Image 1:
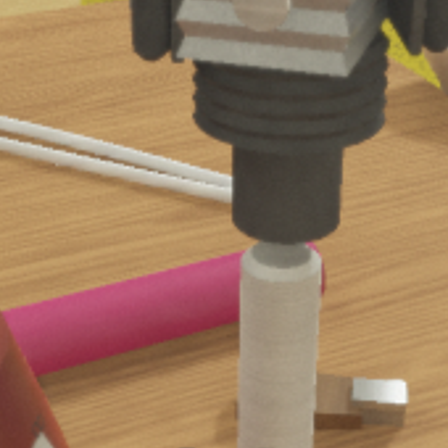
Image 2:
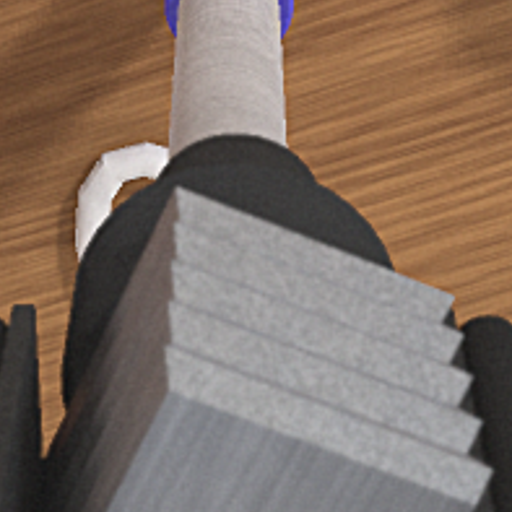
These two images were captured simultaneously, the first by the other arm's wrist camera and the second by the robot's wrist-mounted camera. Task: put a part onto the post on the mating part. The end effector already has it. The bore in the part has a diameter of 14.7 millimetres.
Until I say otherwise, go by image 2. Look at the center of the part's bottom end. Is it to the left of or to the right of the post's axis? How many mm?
1.0 mm right
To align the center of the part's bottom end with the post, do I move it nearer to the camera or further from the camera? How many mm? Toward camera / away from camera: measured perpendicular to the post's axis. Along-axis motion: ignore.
3.1 mm further
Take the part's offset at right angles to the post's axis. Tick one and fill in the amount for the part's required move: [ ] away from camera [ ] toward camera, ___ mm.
Away from camera, 3.1 mm
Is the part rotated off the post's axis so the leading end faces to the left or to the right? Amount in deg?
0°
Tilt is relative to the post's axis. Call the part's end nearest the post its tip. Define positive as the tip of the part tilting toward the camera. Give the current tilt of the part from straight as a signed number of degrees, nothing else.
-2
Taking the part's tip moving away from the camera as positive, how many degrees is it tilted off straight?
2°
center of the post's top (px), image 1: (281, 252)
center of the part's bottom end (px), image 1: (285, 220)
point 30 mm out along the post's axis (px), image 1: (287, 88)
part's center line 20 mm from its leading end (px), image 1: (288, 110)
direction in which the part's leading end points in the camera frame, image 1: [0.01, 0.89, 0.46]
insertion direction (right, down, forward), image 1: [0.00, 0.87, 0.49]
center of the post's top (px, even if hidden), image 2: (226, 211)
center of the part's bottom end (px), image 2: (235, 209)
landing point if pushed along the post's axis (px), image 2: (235, 187)
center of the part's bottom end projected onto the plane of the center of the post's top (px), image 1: (284, 243)
